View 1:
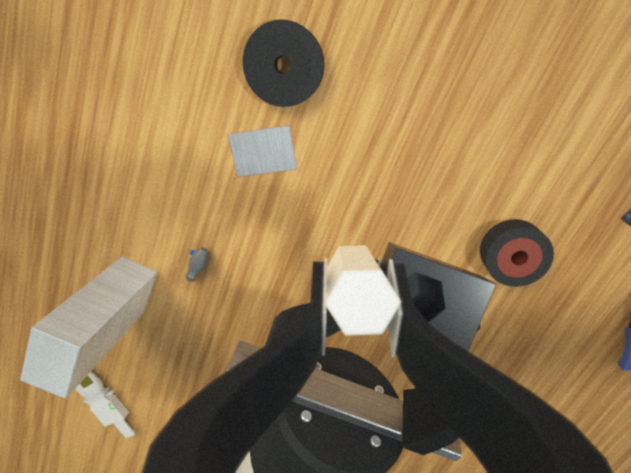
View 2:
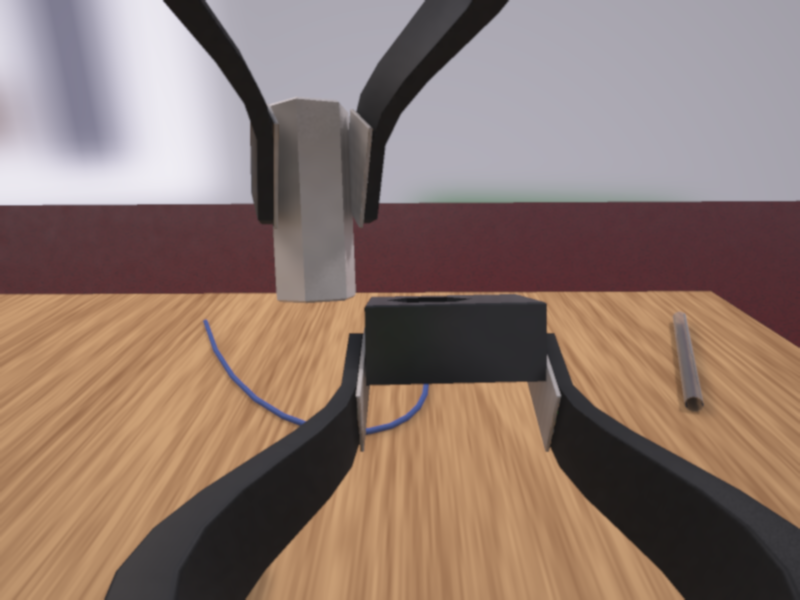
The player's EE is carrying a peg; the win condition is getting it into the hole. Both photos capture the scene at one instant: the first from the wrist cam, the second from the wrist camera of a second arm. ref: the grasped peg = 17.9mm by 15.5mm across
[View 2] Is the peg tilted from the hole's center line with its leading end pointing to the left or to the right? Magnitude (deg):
right, 1°
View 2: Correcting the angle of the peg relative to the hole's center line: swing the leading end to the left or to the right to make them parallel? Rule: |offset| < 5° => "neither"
neither
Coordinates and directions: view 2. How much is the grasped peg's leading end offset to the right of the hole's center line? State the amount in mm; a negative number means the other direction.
-25
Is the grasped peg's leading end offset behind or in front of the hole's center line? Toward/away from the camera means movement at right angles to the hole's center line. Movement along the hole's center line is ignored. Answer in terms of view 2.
behind
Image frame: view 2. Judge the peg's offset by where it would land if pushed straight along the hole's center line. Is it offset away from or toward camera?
Away
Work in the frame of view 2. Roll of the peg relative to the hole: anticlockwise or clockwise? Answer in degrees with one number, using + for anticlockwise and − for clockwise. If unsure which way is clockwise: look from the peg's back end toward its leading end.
22
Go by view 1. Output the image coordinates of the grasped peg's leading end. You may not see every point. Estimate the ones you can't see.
(352, 268)
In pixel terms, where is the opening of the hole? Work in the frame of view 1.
(419, 299)
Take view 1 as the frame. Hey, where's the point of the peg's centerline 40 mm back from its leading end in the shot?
(362, 301)
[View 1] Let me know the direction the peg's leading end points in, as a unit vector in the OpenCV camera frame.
[0.01, -0.12, 0.99]
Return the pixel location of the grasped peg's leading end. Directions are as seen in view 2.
(317, 299)
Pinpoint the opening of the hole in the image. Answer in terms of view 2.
(429, 299)
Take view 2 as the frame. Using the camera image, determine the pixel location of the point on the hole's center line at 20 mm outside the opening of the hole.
(427, 208)
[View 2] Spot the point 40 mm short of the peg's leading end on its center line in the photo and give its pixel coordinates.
(309, 116)
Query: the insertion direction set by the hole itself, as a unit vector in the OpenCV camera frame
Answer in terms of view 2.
[0.02, 1.00, 0.07]
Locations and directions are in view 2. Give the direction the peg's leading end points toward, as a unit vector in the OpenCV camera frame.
[0.03, 1.00, 0.08]
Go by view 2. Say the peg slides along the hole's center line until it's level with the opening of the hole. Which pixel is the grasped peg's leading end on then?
(317, 301)
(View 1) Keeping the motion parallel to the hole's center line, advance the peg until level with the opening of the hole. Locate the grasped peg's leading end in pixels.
(352, 268)
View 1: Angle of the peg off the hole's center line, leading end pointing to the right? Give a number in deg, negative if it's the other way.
1
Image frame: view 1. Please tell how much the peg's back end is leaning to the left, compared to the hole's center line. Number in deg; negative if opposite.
1
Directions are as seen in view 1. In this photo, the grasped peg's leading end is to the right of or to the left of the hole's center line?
left
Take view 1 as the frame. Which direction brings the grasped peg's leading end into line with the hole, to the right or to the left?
right
